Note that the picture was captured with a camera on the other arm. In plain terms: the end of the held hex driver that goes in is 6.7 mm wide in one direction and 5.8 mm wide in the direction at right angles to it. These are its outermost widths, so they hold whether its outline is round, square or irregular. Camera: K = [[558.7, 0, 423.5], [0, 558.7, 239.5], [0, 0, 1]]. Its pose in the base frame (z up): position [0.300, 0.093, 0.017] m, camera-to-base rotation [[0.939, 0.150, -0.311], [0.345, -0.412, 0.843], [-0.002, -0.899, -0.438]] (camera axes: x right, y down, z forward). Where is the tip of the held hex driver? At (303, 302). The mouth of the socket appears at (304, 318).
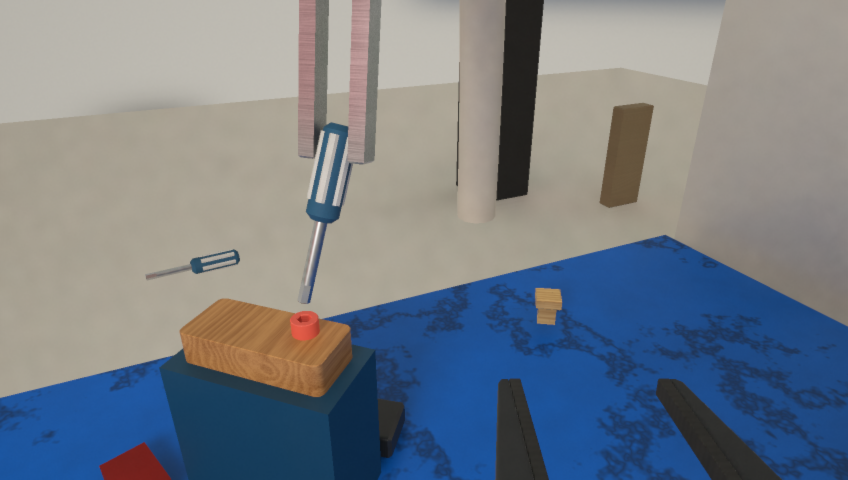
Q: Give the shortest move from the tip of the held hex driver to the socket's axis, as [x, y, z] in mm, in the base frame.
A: [-0.4, -0.4, 0.0]

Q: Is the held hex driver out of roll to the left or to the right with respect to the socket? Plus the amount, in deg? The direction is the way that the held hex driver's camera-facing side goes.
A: Unclear from this view: probably between 16.0° left and 18.0° right. A closer look or another angle would help.

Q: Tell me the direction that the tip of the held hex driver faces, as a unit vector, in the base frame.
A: [-0.13, -0.34, -0.93]

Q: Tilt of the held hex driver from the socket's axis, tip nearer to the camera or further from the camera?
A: nearer

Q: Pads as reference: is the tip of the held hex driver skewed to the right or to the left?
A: left

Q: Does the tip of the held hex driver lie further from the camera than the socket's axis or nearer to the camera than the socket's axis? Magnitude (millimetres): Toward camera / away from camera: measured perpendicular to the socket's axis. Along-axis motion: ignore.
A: 0.1 mm further

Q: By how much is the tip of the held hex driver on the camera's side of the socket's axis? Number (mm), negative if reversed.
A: -0.1

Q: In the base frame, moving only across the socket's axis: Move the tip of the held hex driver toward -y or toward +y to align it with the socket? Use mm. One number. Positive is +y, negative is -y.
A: -0.4

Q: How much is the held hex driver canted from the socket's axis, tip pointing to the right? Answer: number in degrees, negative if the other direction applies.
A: -17.5

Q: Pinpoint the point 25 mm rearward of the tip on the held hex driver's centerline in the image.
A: (313, 256)

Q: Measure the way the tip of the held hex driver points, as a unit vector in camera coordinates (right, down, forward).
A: [-0.24, 0.96, 0.16]

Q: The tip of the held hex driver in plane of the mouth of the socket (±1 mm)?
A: no

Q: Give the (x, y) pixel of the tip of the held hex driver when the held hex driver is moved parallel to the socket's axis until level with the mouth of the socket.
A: (305, 317)
